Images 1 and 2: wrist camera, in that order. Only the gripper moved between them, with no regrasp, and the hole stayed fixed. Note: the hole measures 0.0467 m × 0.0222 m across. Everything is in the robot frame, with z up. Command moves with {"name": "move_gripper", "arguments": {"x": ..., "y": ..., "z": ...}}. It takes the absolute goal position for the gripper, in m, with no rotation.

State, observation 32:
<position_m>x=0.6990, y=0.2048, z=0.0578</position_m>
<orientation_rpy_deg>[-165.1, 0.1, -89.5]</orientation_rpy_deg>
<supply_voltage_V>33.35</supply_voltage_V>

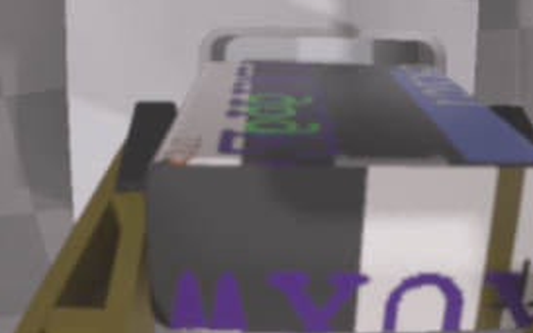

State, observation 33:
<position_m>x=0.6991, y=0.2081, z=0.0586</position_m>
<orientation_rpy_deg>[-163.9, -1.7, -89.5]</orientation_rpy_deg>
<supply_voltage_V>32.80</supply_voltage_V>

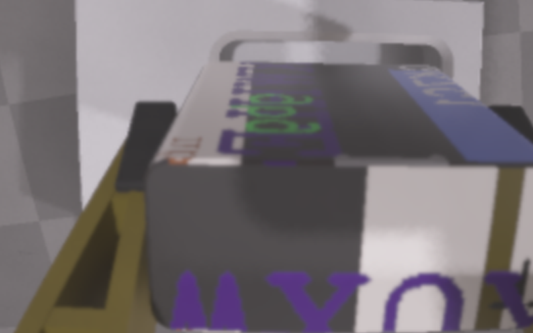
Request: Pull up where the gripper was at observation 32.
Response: x=0.6990, y=0.2048, z=0.0578
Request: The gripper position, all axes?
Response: x=0.6991, y=0.2081, z=0.0586
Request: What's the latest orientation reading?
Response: [-163.9, -1.7, -89.5]
